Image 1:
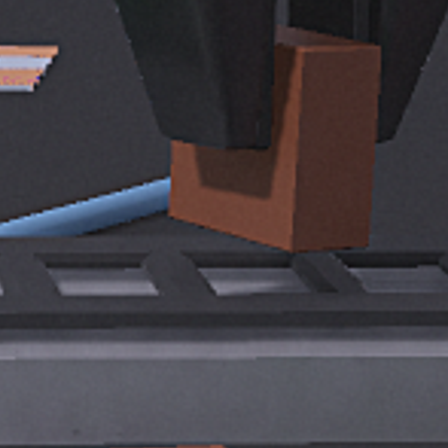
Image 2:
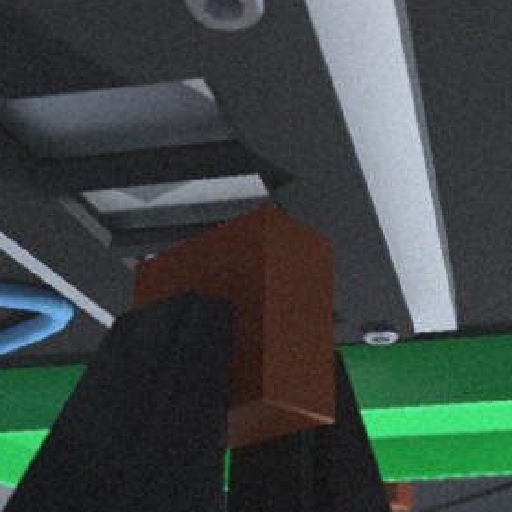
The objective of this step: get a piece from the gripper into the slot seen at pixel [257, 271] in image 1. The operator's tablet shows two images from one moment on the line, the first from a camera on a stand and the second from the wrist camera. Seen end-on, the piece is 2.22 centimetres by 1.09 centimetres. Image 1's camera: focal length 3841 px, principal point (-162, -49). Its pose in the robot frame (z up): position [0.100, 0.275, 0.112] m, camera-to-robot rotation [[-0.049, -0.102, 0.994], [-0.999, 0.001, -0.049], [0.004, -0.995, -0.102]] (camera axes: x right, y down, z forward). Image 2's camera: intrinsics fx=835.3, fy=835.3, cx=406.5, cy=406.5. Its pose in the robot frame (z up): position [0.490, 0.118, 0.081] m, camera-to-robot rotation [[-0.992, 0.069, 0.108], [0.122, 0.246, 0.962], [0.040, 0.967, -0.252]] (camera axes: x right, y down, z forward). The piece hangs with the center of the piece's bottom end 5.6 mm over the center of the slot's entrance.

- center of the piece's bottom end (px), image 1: (266, 233)
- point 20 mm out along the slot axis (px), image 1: (259, 97)
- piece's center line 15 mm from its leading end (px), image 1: (275, 100)
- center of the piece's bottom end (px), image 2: (232, 251)
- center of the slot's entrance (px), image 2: (180, 213)
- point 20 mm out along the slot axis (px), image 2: (175, 370)
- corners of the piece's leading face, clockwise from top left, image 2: (135, 263), (265, 200), (332, 238), (204, 292)
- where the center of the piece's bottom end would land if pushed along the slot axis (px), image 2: (232, 208)
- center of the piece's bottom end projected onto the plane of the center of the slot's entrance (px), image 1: (266, 282)

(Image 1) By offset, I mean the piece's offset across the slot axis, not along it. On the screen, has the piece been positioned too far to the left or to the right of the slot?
It has been positioned too far to the right.

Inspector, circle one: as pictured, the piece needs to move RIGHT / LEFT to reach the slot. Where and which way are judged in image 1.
Left

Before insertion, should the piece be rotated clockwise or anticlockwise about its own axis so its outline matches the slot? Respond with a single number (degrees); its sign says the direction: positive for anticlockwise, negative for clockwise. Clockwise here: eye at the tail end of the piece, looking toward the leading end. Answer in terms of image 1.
-29

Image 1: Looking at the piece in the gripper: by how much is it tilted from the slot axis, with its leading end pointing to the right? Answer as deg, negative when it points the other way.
-3

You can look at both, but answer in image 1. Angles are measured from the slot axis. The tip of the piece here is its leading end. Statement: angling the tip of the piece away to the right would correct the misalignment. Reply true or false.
true

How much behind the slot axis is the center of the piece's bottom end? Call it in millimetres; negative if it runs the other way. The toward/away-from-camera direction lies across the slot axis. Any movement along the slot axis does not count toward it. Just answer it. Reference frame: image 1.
-6.6
